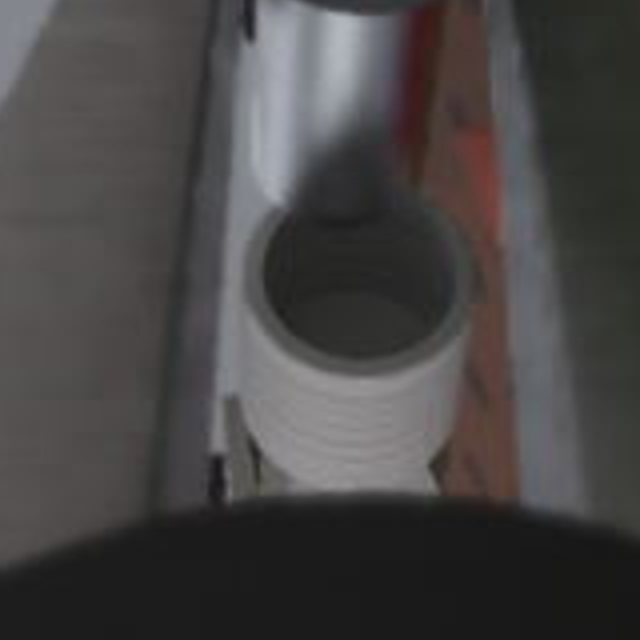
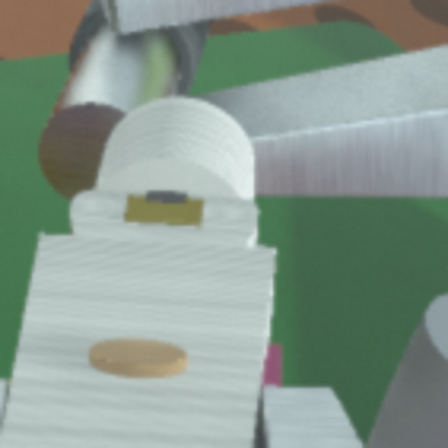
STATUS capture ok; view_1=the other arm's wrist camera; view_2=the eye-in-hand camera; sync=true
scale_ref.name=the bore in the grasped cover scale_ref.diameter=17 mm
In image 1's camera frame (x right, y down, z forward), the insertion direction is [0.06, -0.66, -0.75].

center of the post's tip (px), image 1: (338, 152)
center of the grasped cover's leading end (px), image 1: (359, 271)
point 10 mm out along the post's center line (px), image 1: (332, 209)
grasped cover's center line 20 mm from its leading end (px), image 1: (349, 387)
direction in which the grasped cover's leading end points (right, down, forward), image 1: [0.05, -0.70, -0.71]
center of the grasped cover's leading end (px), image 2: (178, 167)
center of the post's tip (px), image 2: (94, 156)
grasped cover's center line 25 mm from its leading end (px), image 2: (165, 251)
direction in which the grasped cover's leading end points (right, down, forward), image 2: [0.10, -0.52, 0.85]
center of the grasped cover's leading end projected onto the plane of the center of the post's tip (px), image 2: (179, 165)
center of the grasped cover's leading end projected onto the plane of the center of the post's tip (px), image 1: (360, 268)
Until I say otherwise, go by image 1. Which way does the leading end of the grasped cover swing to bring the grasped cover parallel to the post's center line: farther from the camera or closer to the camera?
closer
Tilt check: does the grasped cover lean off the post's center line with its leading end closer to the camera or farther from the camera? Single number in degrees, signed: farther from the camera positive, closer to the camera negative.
3
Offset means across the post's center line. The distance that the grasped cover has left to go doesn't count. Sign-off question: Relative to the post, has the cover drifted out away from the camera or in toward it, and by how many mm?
In toward the camera, 11.3 mm
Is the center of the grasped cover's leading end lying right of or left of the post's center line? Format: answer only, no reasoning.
right
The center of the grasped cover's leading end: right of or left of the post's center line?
right
